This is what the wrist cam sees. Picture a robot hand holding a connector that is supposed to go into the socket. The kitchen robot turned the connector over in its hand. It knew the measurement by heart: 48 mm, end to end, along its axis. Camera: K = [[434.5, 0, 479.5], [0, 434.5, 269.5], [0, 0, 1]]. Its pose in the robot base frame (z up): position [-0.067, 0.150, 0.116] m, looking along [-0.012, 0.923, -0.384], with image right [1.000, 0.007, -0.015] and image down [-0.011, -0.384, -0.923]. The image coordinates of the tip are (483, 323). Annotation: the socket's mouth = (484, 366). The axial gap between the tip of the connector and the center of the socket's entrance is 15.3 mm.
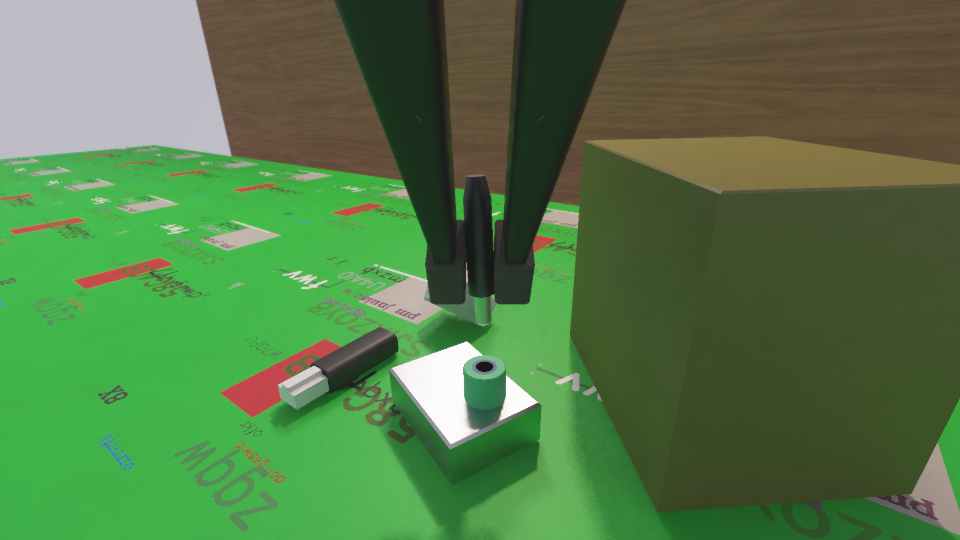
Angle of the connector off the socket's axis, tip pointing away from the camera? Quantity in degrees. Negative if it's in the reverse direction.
-4

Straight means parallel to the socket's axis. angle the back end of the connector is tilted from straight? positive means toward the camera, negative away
-4°

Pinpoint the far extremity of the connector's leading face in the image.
(483, 320)

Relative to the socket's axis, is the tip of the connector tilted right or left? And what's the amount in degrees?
Right, 2°

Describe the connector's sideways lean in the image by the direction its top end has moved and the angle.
Left, 2°

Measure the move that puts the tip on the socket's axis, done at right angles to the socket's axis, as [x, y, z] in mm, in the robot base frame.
[0.1, -3.0, 0.0]

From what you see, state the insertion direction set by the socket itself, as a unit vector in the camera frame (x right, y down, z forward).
[0.02, 0.92, 0.38]

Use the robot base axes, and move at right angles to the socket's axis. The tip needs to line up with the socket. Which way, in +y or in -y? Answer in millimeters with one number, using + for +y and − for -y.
-3.0

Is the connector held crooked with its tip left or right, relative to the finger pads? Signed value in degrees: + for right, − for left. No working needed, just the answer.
3

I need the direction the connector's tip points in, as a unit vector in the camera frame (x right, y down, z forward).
[0.05, 0.95, 0.32]

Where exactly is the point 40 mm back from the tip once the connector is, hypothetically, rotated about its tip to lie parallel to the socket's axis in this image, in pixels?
(482, 205)

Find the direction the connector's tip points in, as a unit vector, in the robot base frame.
[0.04, -0.07, -1.00]

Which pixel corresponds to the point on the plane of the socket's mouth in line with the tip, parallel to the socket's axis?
(484, 361)

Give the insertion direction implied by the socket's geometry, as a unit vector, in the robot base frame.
[0.00, 0.00, -1.00]

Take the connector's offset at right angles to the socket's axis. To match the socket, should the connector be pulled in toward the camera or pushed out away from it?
Pulled in

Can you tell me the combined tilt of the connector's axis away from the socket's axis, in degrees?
5°
